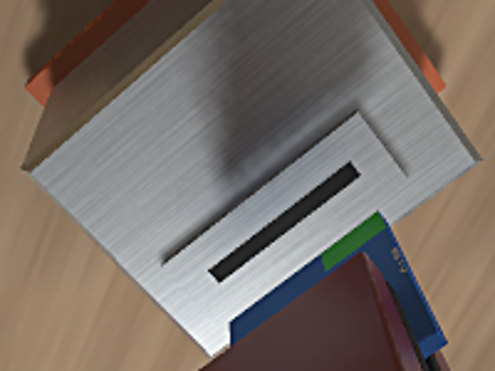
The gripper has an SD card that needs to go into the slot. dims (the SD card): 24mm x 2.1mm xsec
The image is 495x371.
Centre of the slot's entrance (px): (282,224)
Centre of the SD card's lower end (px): (306,273)
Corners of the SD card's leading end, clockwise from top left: (228,321), (377,209), (387,221), (238,332)
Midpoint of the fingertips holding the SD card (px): (314,358)
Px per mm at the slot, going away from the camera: 6.8
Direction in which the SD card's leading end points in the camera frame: [-0.05, -0.51, 0.86]
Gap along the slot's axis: 10.8 mm
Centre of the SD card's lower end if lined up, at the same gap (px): (290,257)

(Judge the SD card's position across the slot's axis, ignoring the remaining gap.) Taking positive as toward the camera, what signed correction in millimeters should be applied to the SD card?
+2.6 mm

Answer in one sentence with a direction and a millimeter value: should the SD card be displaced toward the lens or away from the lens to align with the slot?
It should be displaced 2.6 mm toward the lens.

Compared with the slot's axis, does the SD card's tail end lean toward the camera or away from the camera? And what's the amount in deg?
Toward, 1.5 degrees
